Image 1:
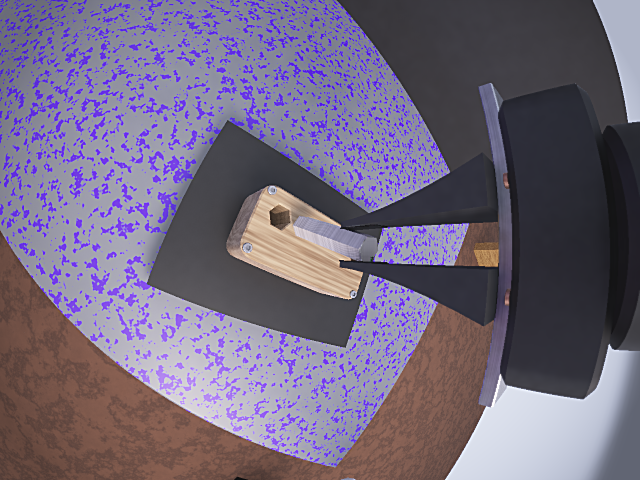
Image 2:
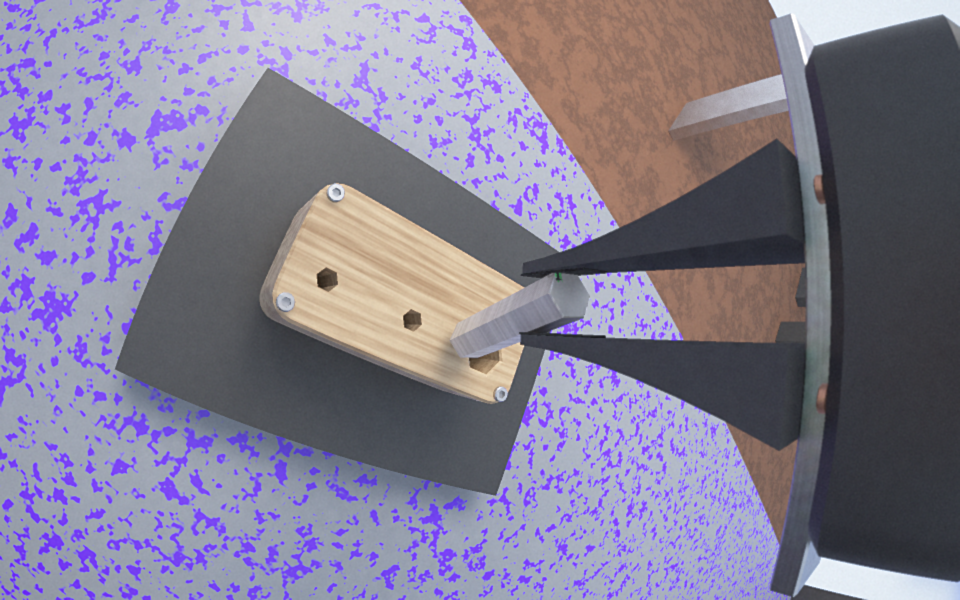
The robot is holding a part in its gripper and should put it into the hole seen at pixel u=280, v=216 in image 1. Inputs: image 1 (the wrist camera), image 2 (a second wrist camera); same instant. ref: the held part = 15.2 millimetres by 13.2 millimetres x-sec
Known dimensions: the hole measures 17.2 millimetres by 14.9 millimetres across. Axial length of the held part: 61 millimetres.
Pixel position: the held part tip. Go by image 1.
[301, 226]

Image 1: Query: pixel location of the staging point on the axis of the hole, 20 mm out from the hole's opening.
[295, 213]

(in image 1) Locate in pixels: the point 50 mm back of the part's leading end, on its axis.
[354, 244]

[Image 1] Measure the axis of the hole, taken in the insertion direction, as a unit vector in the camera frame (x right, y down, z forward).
[-0.57, 0.03, 0.82]

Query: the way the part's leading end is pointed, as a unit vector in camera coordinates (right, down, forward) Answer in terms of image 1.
[-0.60, -0.23, 0.77]

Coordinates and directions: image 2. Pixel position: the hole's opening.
[485, 354]

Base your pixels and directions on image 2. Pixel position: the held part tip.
[467, 340]

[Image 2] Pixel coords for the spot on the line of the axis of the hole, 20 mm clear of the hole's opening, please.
[515, 357]

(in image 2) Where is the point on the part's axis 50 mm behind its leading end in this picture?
[547, 305]

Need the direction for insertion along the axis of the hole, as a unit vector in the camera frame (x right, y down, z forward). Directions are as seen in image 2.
[-0.57, 0.03, 0.82]

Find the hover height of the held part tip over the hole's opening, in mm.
6.4 mm

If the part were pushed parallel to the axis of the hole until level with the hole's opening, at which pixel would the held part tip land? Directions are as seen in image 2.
[458, 339]

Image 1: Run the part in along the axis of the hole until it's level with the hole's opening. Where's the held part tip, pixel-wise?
[297, 226]

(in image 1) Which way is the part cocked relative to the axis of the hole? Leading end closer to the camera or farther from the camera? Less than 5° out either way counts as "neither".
neither

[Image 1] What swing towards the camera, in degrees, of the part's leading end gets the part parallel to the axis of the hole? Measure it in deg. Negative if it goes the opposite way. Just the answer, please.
0

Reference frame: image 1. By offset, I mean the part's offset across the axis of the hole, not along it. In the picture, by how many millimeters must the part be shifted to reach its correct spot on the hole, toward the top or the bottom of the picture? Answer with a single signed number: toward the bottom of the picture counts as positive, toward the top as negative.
-8.9 mm

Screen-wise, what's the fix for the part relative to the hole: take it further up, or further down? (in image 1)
Take it further up on the screen.

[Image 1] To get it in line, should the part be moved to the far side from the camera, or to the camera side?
To the camera side, 11.2 mm.

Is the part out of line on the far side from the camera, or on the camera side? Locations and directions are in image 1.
On the far side from the camera, 11.2 mm.

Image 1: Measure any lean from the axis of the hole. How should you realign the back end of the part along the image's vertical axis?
Tilt it up

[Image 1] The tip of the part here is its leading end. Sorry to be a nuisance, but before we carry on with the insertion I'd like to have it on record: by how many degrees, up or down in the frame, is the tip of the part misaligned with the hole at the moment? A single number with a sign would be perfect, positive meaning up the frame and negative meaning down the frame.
+15°

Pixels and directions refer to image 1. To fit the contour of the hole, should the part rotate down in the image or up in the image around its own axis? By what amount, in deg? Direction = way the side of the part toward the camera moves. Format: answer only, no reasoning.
up, 21°

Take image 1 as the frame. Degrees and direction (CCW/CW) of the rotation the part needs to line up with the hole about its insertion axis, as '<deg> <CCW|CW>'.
21 CW

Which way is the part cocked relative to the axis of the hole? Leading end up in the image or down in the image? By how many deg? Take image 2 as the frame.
down, 14°

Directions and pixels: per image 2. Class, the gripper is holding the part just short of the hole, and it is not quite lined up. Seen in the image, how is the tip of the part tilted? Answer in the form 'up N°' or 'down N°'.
down 14°
